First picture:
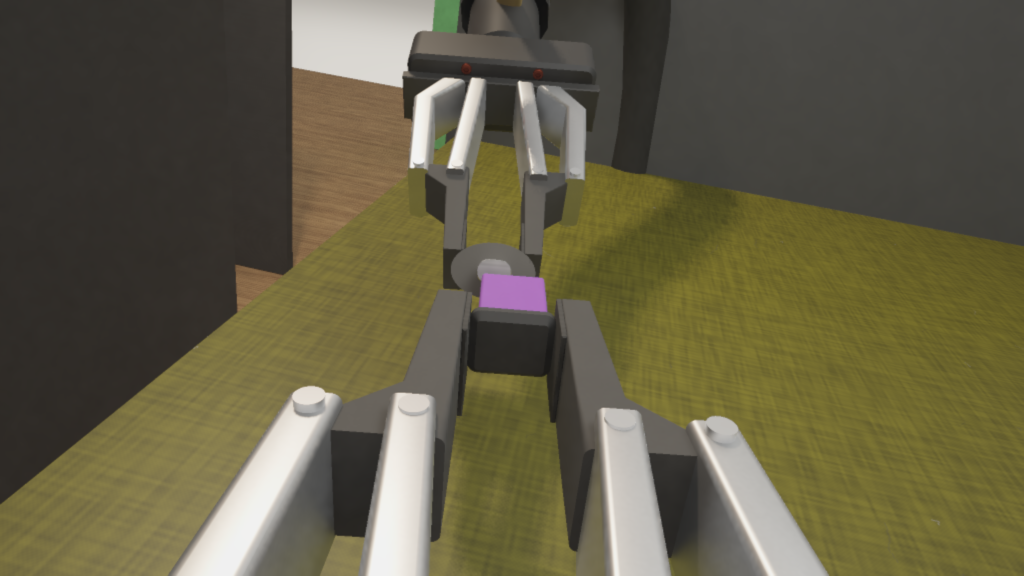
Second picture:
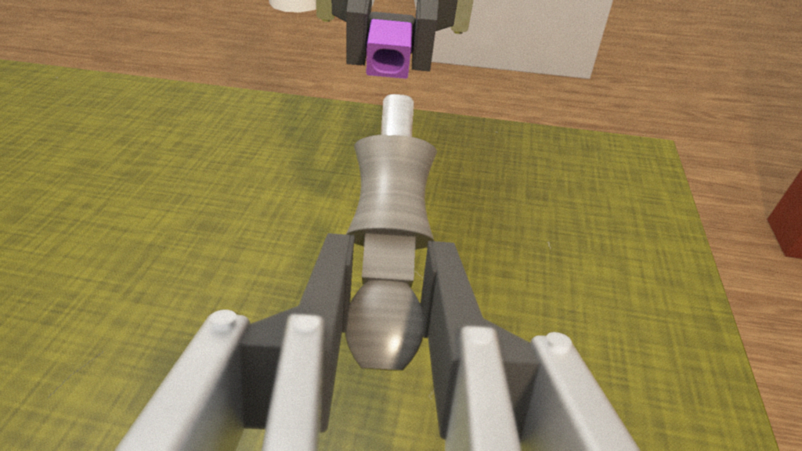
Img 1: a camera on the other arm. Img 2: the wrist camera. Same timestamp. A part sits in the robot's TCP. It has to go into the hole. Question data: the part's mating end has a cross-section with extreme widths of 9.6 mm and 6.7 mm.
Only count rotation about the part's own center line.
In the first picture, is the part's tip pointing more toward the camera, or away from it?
toward
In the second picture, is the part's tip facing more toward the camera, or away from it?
away
